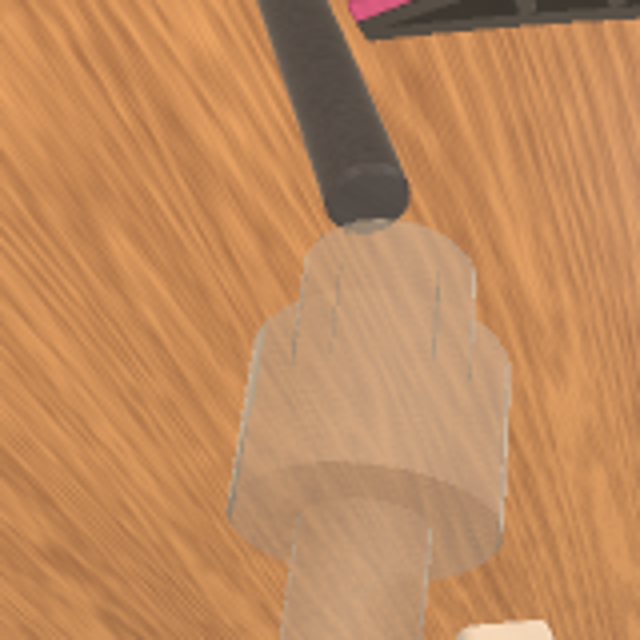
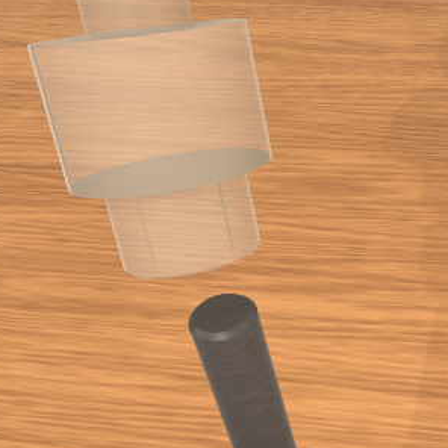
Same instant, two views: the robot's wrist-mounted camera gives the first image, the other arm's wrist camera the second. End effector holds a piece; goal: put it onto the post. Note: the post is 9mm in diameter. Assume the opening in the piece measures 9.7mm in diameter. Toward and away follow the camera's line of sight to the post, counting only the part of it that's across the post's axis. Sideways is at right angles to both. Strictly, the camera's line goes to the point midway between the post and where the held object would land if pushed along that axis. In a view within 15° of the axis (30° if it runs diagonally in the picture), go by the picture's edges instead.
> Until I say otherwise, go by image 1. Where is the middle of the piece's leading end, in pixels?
(389, 272)
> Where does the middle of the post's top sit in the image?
(369, 203)
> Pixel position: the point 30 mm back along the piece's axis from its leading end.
(360, 558)
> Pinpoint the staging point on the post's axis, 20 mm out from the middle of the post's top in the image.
(415, 332)
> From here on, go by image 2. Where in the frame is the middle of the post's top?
(221, 312)
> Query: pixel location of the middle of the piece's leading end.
(193, 254)
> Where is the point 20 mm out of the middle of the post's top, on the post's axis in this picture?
(181, 189)
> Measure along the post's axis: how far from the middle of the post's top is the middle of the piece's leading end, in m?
0.009 m
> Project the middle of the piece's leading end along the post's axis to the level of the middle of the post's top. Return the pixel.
(211, 309)
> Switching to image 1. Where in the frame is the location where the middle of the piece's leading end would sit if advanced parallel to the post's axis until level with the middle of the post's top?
(369, 215)
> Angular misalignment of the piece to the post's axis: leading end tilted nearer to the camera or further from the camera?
nearer
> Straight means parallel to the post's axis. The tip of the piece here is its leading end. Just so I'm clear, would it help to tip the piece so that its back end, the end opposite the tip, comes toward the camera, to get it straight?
Yes
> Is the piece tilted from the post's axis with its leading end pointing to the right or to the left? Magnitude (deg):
right, 19 degrees
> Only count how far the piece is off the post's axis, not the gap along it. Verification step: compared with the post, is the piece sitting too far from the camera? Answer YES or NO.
YES
